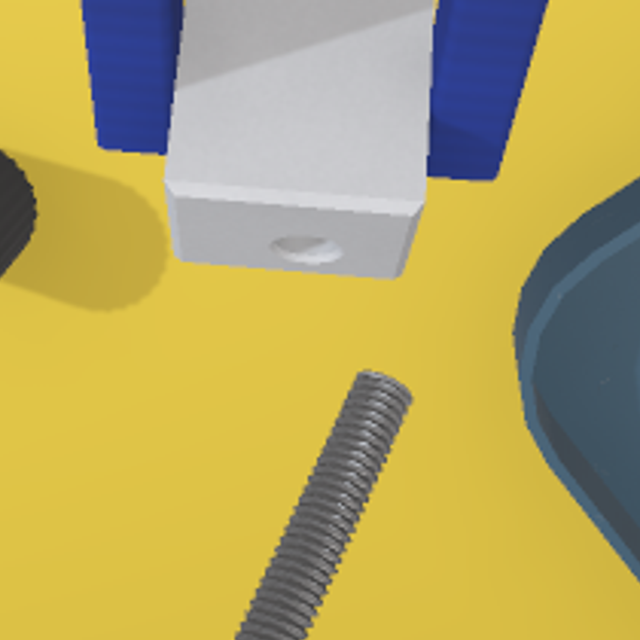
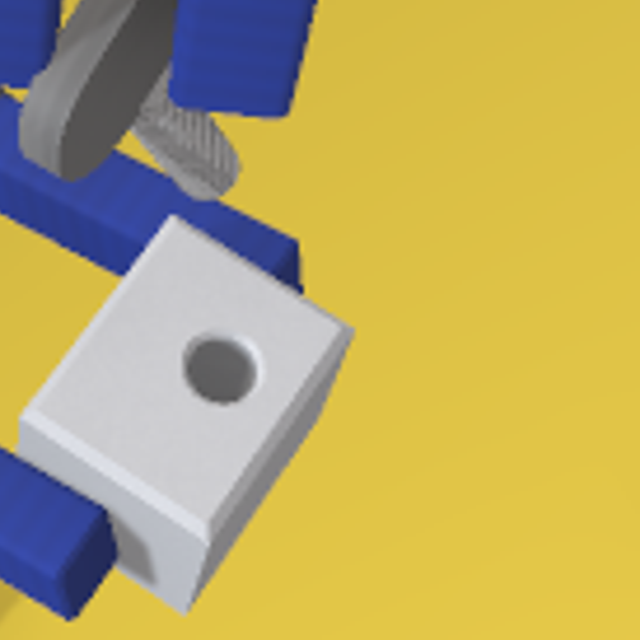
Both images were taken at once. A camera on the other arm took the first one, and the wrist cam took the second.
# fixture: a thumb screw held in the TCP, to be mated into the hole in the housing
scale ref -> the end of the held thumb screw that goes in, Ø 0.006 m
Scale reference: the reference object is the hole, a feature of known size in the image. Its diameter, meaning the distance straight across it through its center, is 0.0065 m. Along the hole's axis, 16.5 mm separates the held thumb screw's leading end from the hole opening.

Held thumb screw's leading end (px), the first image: (385, 386)
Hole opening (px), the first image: (306, 249)
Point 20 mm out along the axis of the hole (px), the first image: (291, 437)
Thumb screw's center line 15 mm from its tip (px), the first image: (320, 528)
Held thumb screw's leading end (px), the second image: (207, 168)
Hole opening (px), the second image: (223, 367)
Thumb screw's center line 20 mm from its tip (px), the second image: (162, 111)
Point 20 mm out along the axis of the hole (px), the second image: (248, 277)
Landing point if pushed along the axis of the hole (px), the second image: (189, 248)
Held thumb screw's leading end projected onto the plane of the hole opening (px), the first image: (393, 224)
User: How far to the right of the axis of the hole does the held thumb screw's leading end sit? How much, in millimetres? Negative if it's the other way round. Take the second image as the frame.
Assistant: -5.7
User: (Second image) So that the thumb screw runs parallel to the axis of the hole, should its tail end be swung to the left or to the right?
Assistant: Right
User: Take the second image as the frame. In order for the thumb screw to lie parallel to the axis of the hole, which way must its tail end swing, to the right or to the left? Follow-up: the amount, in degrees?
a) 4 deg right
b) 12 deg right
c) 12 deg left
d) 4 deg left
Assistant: b
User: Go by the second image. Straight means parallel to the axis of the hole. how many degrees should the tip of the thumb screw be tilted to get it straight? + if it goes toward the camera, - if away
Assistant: +18°
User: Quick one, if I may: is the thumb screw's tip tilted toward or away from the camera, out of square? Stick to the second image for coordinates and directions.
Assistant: Away
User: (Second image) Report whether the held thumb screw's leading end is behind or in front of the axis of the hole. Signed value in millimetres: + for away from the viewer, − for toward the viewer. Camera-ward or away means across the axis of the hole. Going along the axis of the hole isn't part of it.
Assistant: 10.9
